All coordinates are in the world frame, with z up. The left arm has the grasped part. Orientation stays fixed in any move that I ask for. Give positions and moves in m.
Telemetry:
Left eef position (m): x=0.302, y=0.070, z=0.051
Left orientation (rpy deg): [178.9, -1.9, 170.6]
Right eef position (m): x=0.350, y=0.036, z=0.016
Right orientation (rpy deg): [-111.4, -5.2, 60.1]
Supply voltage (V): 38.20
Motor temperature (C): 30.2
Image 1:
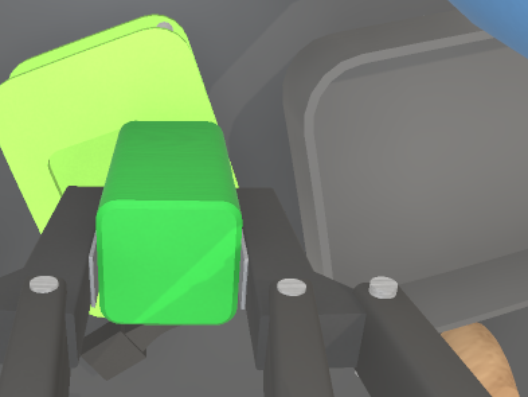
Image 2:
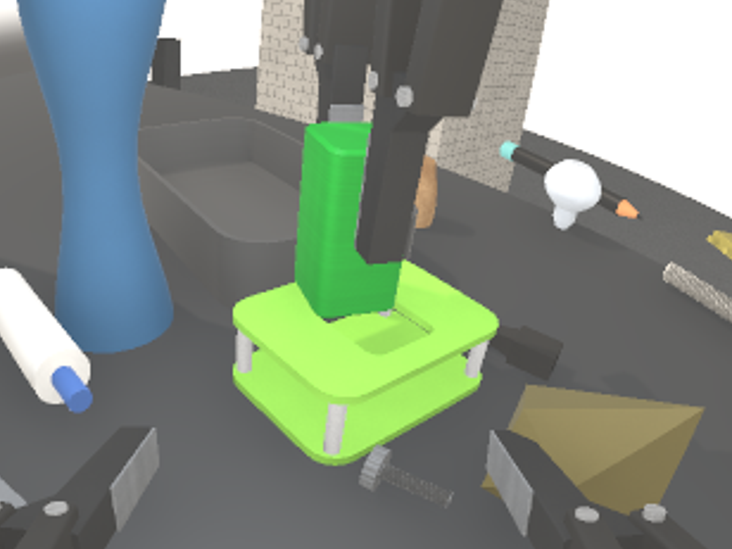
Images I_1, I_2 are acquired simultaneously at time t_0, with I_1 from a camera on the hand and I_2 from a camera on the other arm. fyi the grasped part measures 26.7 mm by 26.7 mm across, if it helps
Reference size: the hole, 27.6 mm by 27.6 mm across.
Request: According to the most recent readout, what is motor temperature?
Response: 30.2 C
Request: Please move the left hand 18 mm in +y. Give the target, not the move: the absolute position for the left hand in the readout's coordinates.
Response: x=0.302, y=0.088, z=0.051
